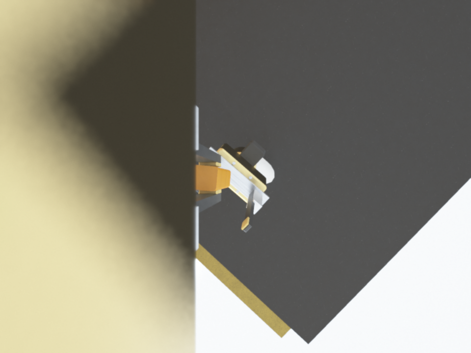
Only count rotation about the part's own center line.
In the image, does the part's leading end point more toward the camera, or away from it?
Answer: away

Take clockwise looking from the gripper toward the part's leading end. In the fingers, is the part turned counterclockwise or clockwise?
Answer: clockwise

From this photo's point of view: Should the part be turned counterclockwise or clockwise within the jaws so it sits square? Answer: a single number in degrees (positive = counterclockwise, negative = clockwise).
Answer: 5

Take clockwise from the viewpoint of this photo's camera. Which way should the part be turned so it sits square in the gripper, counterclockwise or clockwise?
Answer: counterclockwise
